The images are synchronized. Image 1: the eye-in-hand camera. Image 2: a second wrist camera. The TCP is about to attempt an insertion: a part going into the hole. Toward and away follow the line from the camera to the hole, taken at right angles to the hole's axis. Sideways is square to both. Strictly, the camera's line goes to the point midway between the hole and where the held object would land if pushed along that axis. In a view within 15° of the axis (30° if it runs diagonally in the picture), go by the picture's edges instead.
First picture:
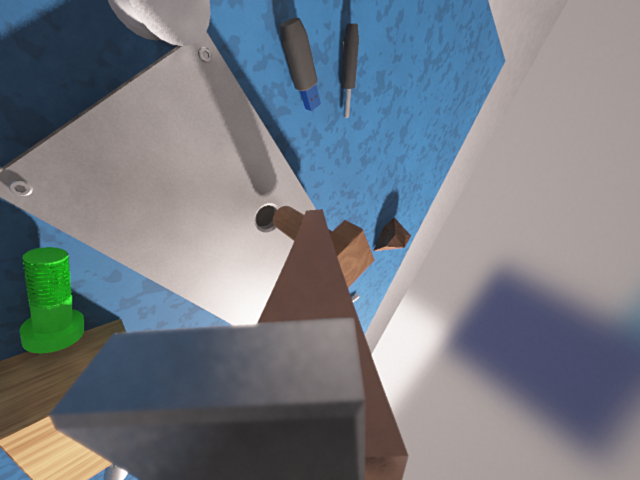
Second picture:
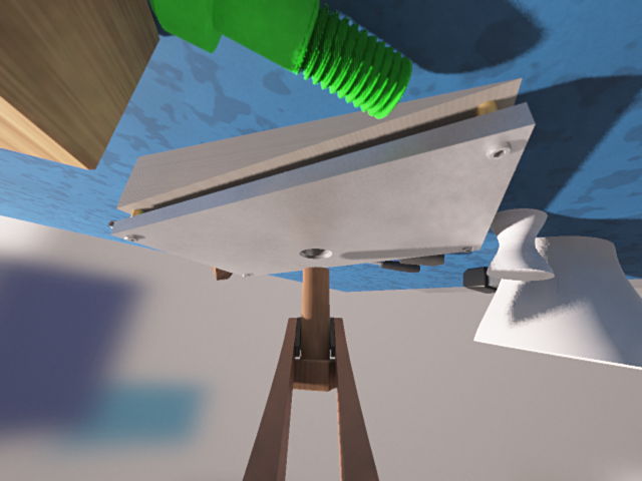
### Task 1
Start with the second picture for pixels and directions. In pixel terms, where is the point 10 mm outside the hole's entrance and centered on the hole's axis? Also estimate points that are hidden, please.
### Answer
(315, 272)

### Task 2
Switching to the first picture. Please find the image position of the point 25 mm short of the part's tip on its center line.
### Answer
(311, 235)

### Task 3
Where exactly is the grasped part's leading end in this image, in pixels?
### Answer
(284, 218)

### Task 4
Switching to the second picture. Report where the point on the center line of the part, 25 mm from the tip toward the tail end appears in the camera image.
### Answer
(315, 319)

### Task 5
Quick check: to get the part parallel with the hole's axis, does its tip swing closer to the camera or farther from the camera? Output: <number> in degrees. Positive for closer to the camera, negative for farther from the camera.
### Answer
1

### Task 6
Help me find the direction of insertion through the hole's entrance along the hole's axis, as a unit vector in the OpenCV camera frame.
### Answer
[0.00, -0.93, 0.36]

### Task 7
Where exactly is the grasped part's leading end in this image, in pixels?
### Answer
(316, 270)

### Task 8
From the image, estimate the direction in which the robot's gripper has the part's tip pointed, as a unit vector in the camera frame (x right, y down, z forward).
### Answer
[0.01, -0.92, 0.38]

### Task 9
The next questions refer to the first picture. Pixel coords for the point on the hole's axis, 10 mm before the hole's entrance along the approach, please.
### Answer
(277, 224)

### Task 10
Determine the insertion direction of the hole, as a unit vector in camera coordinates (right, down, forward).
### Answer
[-0.62, -0.38, 0.69]

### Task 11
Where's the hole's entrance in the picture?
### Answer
(268, 218)

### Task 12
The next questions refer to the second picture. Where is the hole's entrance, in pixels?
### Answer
(315, 254)

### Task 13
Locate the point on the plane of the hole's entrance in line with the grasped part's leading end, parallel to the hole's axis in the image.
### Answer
(316, 257)

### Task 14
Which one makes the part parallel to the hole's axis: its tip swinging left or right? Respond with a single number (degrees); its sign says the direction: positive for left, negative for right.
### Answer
0

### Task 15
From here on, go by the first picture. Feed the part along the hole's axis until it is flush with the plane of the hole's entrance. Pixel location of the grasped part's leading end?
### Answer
(277, 213)

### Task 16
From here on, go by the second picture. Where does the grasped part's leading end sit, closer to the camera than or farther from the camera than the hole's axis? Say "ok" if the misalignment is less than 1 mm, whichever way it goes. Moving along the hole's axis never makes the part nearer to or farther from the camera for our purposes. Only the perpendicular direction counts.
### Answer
Farther

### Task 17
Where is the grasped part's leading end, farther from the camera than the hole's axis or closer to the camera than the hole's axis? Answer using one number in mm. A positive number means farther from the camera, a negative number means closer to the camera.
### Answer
6.1

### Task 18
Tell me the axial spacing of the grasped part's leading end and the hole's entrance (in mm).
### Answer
7.2

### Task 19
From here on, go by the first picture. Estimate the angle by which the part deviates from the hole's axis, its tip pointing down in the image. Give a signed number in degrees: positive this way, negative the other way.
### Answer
-1
